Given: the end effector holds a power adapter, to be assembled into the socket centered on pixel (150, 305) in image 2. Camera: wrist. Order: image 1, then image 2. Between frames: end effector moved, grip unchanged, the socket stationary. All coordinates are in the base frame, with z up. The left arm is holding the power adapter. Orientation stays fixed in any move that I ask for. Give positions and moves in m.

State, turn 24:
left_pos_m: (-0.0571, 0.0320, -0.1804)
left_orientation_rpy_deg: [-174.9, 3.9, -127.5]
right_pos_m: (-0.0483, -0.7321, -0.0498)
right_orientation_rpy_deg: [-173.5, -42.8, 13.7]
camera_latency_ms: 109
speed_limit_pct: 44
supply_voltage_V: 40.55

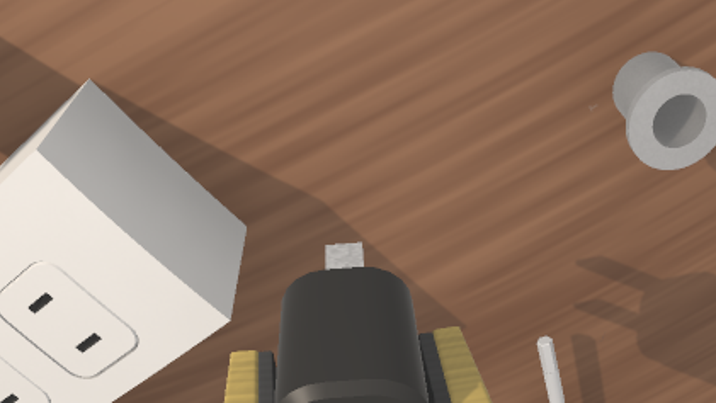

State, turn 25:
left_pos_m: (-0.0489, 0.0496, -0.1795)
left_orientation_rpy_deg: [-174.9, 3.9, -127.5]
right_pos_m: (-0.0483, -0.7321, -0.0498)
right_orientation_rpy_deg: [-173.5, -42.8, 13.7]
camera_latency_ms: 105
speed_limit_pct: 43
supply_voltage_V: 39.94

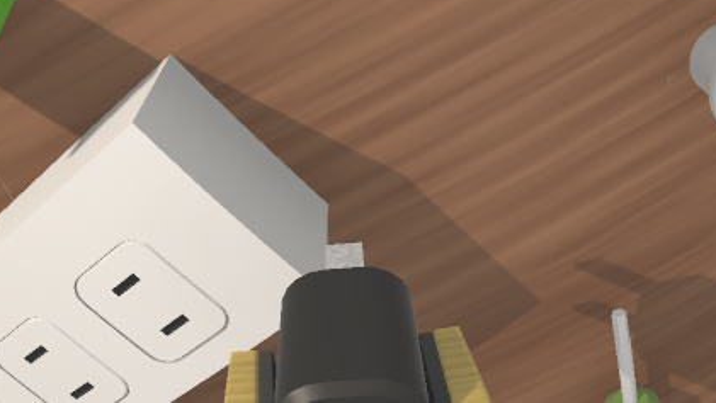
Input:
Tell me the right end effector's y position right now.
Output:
-0.7321
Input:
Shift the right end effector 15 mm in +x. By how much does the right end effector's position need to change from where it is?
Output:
(0.0150, 0.0000, 0.0000)
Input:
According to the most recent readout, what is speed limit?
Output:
43%
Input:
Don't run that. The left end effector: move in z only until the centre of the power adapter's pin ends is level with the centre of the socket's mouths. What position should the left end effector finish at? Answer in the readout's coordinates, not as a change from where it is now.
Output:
(-0.0489, 0.0496, -0.1835)
